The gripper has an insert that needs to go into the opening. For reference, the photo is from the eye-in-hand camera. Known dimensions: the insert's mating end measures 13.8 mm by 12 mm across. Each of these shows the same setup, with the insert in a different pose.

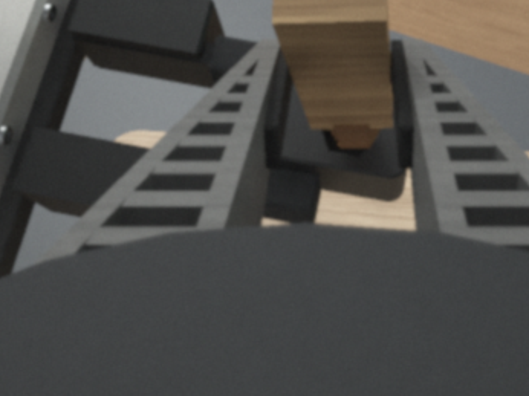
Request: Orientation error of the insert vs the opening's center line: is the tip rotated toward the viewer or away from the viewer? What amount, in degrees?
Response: 1 deg toward
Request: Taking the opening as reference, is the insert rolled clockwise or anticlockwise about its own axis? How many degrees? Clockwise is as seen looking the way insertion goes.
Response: 11 deg anticlockwise
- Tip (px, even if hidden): (356, 129)
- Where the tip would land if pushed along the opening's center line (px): (356, 131)
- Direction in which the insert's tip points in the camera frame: [0.06, 0.37, 0.93]

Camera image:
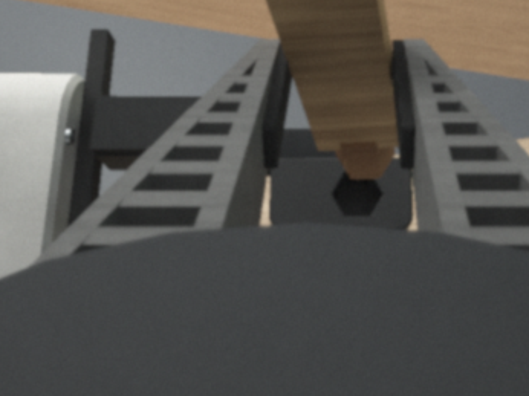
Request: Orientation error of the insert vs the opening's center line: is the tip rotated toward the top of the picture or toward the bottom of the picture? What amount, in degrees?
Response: 14 deg down
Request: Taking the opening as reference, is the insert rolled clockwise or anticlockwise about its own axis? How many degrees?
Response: 0 deg
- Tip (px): (368, 162)
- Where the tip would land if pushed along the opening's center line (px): (364, 194)
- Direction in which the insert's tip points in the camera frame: [0.13, 0.56, 0.82]

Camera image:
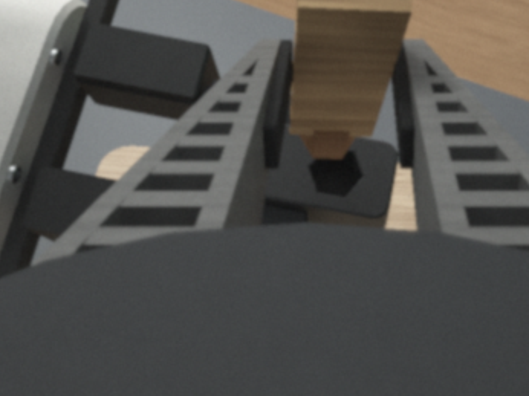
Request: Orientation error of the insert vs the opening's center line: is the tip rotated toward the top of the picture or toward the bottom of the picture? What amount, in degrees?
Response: 5 deg down
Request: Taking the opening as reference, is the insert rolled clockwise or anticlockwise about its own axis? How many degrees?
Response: 11 deg anticlockwise
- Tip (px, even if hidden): (326, 140)
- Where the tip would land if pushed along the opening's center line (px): (329, 162)
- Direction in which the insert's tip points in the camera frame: [-0.10, 0.44, 0.89]
